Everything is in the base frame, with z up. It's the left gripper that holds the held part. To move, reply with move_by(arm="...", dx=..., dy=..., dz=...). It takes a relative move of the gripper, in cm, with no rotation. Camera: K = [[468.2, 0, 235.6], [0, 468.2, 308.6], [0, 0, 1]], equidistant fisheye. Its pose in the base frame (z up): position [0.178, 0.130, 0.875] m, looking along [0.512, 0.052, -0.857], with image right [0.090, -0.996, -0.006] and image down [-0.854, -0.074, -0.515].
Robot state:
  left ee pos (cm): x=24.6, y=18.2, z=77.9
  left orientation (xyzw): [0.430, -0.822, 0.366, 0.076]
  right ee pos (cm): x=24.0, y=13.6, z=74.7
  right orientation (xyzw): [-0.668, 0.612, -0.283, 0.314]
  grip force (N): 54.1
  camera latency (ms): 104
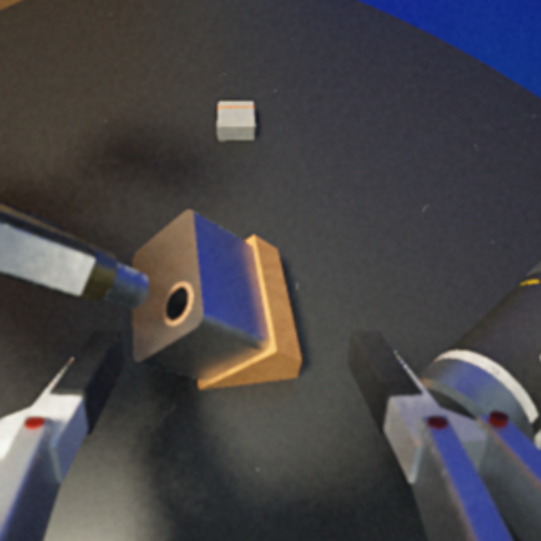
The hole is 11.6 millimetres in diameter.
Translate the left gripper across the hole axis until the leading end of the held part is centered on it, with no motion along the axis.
move_by(arm="left", dx=0.2, dy=0.1, dz=-0.1)
